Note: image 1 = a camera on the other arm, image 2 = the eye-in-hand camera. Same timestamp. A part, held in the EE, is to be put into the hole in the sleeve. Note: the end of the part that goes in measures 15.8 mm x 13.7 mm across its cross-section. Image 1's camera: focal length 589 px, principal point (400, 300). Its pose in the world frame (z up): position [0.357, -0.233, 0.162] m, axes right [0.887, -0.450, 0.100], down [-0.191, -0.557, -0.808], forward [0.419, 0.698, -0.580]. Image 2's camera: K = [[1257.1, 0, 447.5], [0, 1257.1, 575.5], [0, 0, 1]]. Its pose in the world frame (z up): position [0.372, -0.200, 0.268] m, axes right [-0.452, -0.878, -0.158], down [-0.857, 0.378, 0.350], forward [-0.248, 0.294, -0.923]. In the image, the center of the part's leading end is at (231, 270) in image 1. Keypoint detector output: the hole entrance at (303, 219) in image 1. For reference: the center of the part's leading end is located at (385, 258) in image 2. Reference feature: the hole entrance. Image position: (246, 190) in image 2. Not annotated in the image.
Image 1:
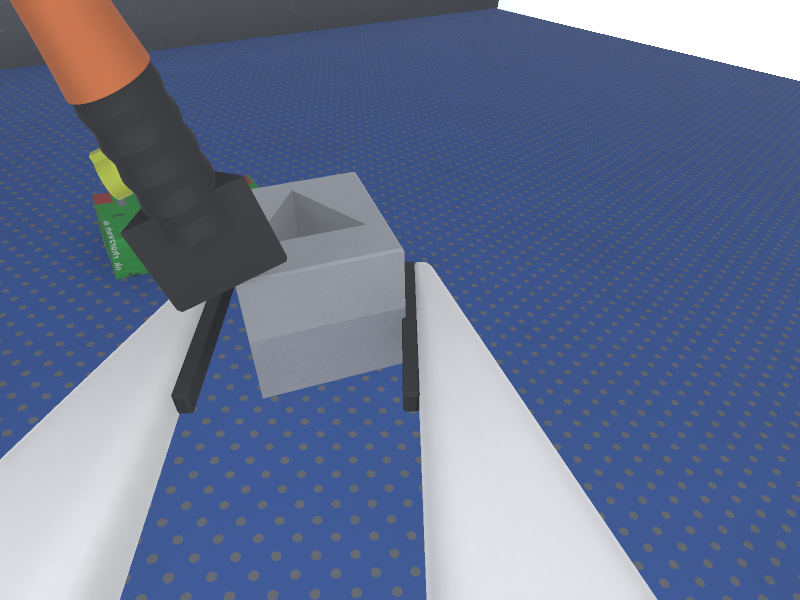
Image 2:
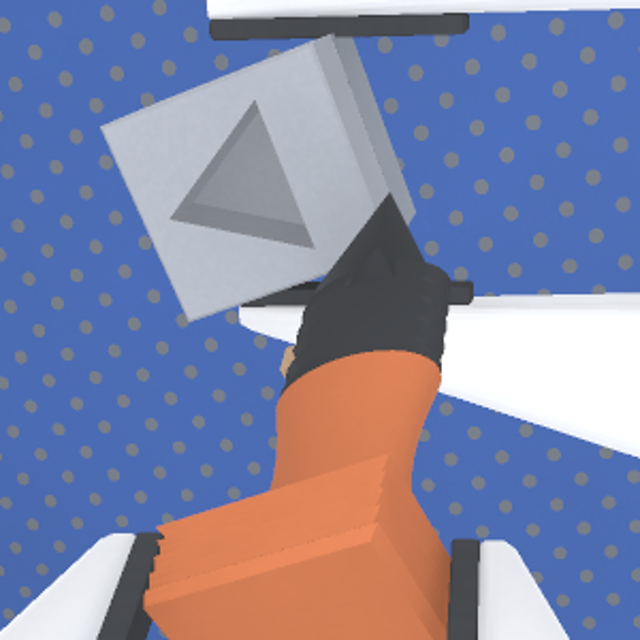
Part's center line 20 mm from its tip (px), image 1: (149, 141)
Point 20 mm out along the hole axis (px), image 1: (286, 96)
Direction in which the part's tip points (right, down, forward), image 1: [0.30, 0.73, 0.62]
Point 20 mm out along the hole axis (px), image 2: (199, 227)
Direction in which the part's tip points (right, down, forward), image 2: [0.07, -0.69, 0.72]
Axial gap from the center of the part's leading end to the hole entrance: 1.9 mm
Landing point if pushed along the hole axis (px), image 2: (387, 255)
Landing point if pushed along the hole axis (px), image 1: (233, 281)
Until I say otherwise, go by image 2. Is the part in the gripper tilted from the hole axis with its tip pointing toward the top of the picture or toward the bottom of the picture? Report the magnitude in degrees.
16 deg up
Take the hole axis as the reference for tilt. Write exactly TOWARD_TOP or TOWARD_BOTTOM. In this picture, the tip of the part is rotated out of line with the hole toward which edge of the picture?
TOWARD_TOP
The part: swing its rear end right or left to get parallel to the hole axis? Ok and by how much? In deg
2 deg left
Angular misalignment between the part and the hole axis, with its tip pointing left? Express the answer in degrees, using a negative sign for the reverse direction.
2
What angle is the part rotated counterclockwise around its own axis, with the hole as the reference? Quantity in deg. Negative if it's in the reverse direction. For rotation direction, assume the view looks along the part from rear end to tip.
3
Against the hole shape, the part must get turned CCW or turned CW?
CW
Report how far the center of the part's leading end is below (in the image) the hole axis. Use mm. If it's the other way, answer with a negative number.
7.3
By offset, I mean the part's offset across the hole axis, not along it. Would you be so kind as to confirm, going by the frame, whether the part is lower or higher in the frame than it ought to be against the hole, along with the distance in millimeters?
Lower, 7.3 mm
